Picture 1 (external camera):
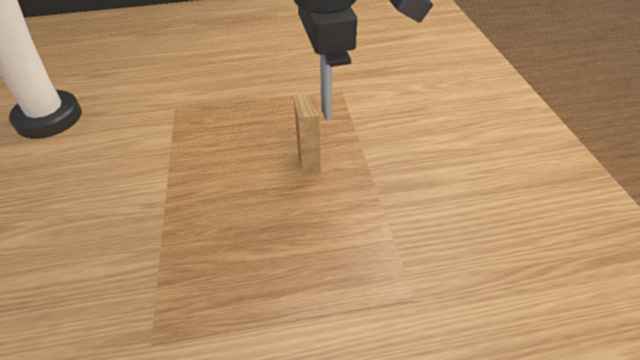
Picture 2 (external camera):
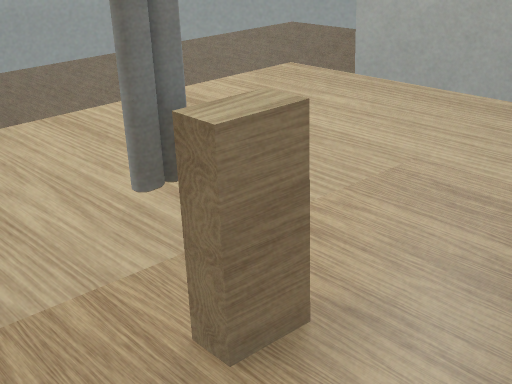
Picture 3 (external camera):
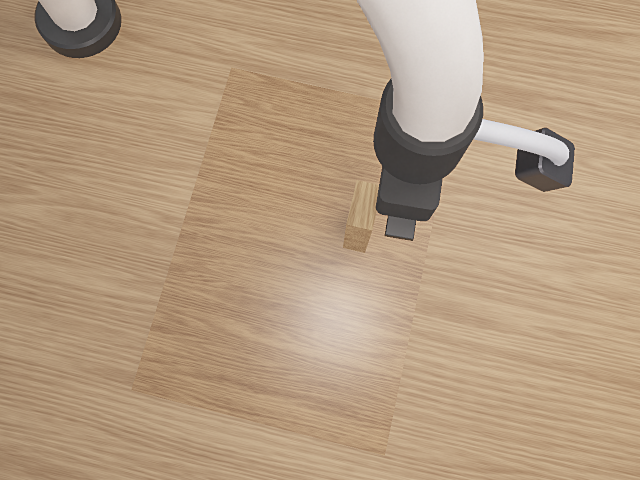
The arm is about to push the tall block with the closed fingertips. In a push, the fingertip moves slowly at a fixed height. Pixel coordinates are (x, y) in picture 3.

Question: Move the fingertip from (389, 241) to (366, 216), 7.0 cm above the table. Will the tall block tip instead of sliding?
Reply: Yes.
